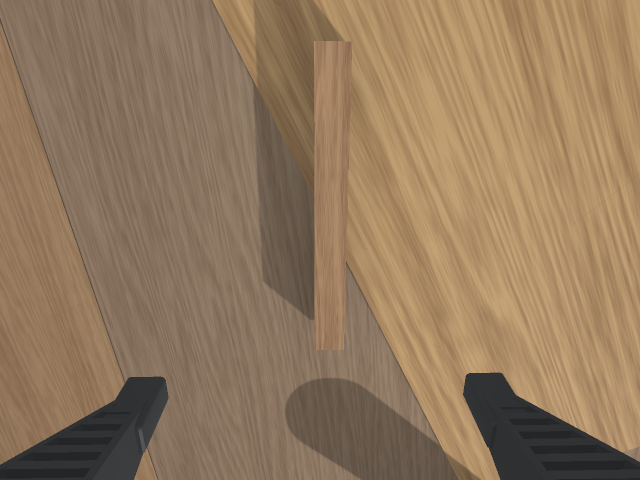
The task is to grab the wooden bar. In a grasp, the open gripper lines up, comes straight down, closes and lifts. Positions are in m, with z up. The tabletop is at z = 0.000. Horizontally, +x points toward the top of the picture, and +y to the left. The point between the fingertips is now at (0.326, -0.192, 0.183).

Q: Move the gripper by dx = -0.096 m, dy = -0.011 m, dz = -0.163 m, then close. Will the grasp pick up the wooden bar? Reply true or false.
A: true
